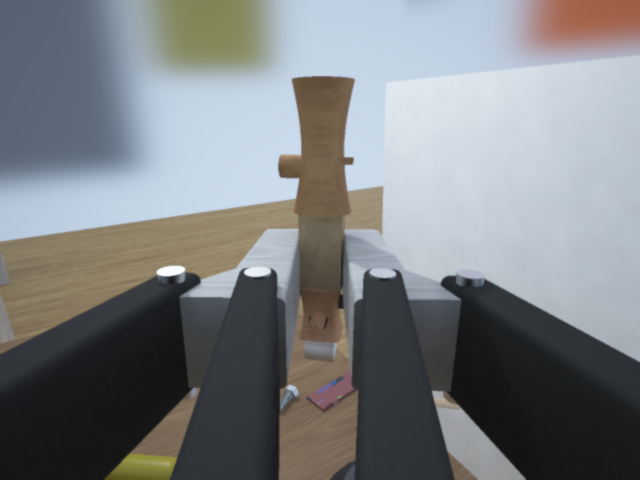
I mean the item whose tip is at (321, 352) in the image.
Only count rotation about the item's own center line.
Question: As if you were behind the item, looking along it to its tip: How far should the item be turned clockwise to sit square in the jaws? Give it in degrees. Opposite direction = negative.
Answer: -9
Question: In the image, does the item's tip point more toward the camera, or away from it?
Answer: Away
